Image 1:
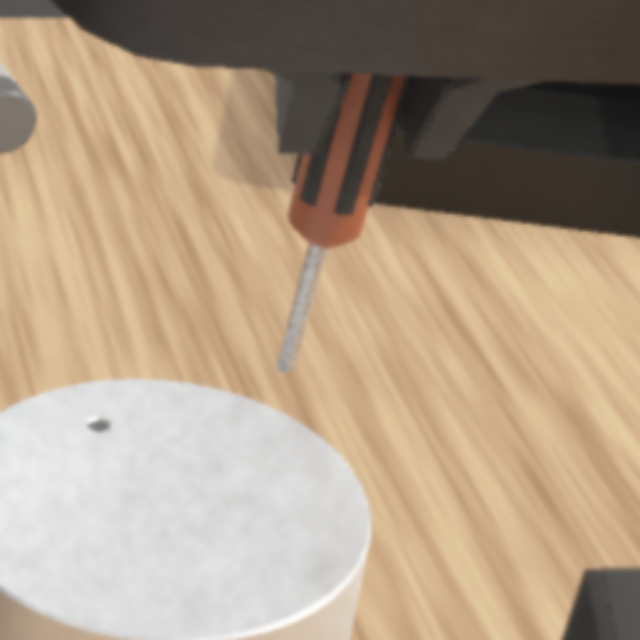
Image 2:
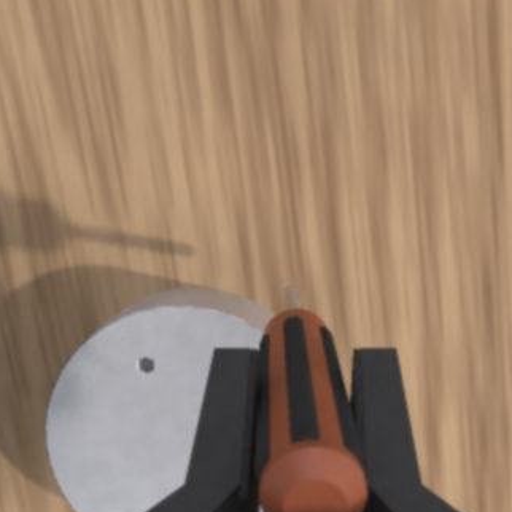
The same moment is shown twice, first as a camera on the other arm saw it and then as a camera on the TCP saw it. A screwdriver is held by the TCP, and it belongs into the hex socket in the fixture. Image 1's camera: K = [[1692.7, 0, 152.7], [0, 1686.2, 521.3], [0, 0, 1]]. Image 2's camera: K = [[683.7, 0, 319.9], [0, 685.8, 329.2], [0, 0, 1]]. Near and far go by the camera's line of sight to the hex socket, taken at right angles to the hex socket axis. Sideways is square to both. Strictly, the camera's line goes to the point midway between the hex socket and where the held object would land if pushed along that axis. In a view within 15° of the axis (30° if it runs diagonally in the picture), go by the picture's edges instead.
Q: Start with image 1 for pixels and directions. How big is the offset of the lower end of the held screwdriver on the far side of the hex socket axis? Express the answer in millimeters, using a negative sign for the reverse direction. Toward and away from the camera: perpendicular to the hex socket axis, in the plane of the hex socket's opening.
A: 27
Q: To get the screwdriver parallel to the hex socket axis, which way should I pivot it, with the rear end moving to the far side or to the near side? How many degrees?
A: 5 deg to the far side
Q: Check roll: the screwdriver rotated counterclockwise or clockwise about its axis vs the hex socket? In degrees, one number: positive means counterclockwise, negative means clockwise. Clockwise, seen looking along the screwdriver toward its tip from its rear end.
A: 0
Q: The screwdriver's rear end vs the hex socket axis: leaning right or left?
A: right
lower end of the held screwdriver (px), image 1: x=284, y=368
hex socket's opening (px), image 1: x=98, y=424
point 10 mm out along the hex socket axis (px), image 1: x=101, y=381
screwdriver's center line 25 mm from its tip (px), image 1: x=311, y=269
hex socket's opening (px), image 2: x=145, y=365
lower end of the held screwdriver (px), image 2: x=290, y=291
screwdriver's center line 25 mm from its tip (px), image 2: x=294, y=323
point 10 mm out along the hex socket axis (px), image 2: x=136, y=377
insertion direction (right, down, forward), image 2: [0.00, -0.25, 0.97]
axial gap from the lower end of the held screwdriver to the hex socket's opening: 0 mm
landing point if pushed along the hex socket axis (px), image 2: x=290, y=291
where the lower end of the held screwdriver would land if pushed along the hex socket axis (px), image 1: x=284, y=369
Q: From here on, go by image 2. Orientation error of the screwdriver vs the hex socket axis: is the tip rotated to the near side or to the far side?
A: near side
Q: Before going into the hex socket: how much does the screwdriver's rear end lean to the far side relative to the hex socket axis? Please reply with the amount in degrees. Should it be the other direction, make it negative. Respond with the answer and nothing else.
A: 3
